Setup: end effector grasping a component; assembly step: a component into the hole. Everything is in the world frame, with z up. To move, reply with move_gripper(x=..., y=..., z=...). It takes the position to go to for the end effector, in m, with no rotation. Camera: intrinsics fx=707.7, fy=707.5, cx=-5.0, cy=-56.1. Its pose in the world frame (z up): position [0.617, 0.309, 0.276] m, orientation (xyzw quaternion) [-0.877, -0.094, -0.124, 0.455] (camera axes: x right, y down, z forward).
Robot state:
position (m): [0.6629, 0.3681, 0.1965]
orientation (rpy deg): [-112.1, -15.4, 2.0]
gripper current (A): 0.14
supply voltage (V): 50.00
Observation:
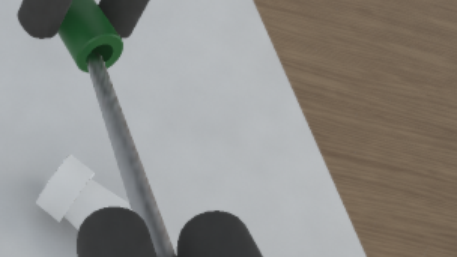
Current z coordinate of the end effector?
0.1965

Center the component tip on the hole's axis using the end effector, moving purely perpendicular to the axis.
move_gripper(x=0.6648, y=0.3689, z=0.1973)
